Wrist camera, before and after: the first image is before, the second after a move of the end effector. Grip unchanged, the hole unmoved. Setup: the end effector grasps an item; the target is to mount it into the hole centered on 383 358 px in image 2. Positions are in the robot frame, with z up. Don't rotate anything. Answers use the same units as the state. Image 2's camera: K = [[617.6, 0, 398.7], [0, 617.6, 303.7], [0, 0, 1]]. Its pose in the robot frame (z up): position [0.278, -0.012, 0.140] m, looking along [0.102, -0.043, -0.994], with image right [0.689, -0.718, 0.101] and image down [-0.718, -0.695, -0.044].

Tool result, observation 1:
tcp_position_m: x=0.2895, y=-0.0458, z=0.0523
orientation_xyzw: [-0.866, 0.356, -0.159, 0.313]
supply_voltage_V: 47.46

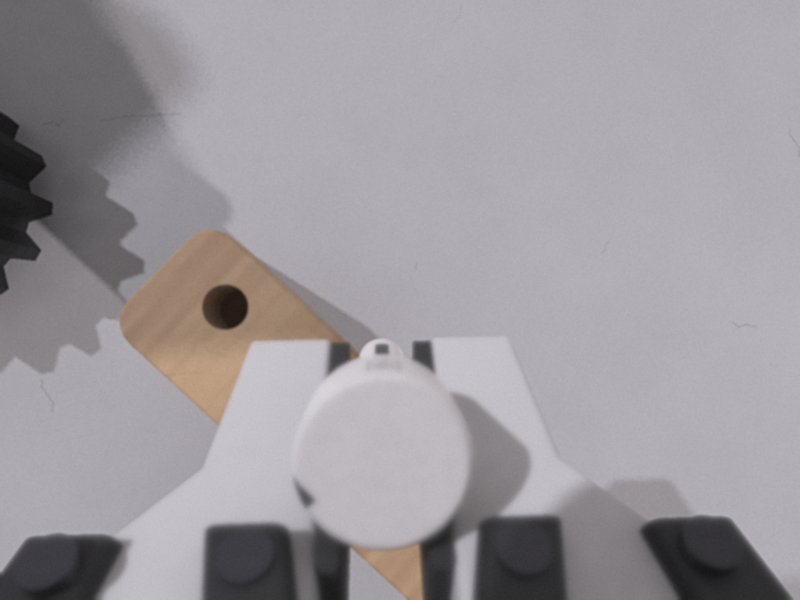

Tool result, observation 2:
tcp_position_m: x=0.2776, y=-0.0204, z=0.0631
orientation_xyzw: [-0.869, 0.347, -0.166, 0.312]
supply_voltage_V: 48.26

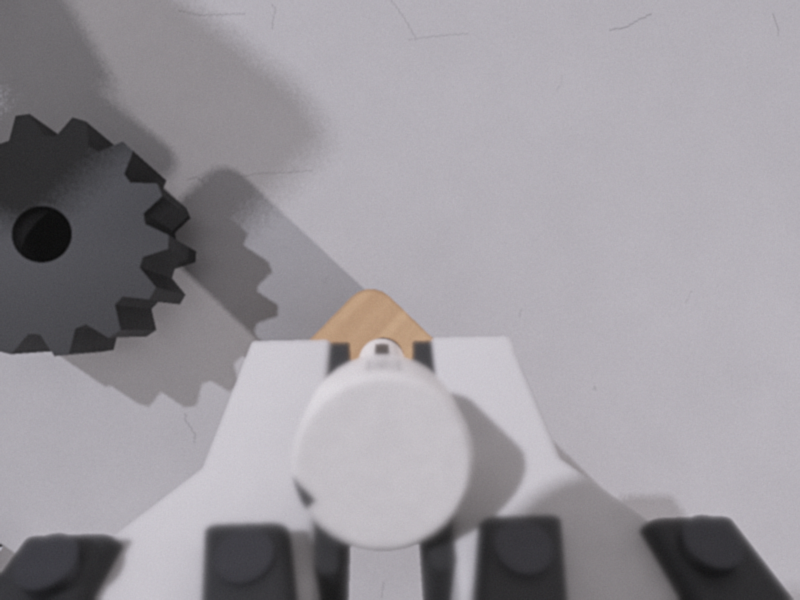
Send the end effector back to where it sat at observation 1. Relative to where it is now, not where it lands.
x=0.0119, y=-0.0254, z=-0.0108
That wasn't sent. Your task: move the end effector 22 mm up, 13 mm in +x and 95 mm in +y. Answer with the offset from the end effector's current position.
x=0.0130, y=0.0950, z=0.0220
